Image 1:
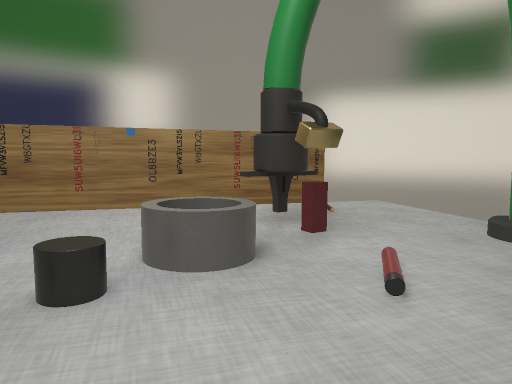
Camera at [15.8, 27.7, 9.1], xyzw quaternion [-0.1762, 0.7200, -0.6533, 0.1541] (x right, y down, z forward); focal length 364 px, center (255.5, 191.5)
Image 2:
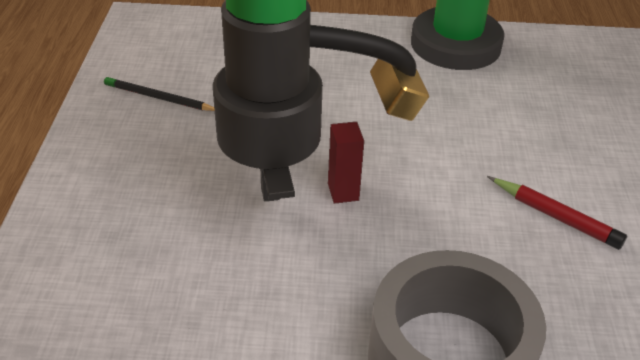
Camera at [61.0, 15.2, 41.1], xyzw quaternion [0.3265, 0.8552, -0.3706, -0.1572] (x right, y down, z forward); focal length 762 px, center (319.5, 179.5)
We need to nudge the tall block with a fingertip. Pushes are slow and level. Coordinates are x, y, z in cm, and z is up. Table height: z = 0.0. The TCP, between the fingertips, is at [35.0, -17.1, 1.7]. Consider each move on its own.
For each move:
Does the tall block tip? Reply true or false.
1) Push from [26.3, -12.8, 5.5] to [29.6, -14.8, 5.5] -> true
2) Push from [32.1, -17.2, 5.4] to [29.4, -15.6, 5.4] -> true
